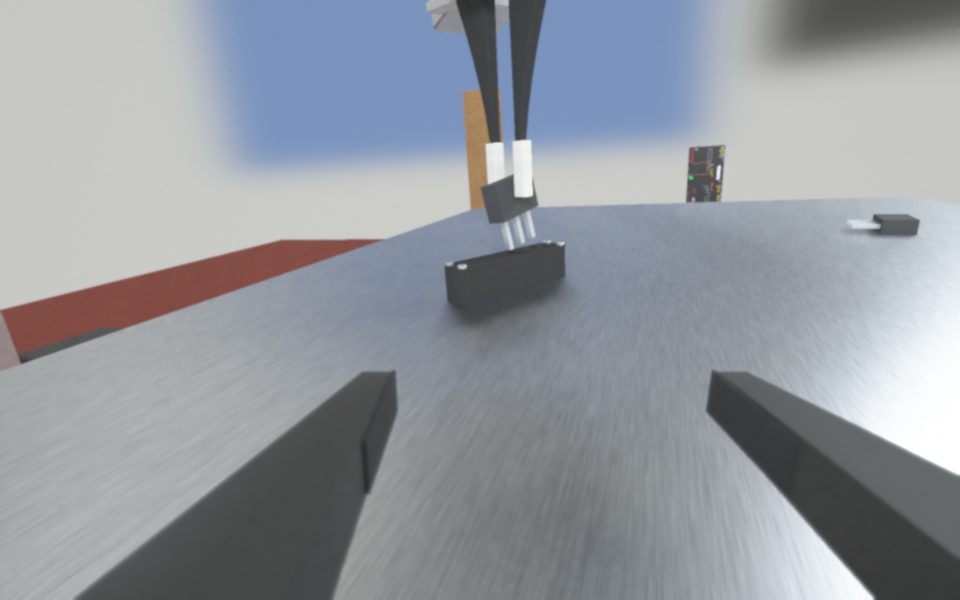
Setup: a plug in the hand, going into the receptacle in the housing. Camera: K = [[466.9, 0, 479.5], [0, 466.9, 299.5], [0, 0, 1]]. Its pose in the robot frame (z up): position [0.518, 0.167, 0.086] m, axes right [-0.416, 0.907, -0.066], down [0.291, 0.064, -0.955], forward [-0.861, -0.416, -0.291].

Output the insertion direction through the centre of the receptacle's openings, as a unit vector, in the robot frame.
[0.00, 0.00, -1.00]
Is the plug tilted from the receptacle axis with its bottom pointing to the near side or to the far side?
Far side
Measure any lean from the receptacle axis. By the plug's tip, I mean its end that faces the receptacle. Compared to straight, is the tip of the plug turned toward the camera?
No
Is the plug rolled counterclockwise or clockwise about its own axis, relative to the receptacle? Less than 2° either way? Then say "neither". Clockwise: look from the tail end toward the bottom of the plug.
Counterclockwise
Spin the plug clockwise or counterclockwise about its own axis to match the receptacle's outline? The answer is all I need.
Clockwise
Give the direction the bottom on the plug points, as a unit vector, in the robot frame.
[-0.13, 0.15, -0.98]
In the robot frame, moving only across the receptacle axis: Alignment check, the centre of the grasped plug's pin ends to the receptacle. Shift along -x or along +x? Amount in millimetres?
-x, 11 mm
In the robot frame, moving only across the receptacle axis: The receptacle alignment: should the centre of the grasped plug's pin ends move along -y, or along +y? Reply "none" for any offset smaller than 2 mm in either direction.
+y
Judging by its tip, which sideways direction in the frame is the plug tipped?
Right
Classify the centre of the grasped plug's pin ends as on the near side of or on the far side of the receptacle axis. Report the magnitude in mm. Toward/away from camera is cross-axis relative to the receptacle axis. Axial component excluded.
Can't tell exactly from this view: somewhere between 16 mm to the near side and 0 mm. I'd look again from closer, or from another side.
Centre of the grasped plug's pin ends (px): (521, 243)
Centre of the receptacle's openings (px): (532, 247)
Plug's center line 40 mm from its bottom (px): (507, 184)
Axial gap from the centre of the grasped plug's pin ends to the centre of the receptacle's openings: 5 mm
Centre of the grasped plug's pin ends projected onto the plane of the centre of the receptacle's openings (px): (521, 250)
